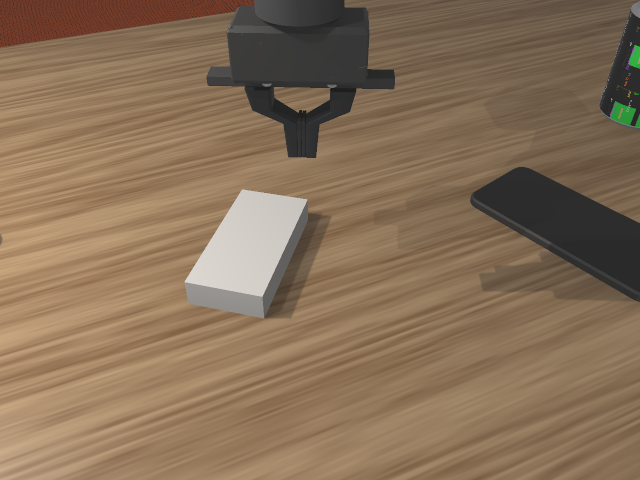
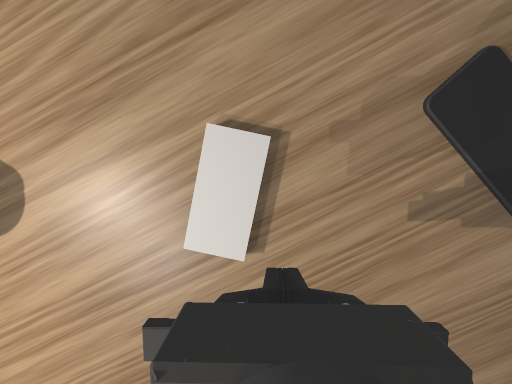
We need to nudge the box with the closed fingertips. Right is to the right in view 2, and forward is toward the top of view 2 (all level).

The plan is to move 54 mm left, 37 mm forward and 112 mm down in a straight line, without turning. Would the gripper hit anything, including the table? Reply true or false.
true
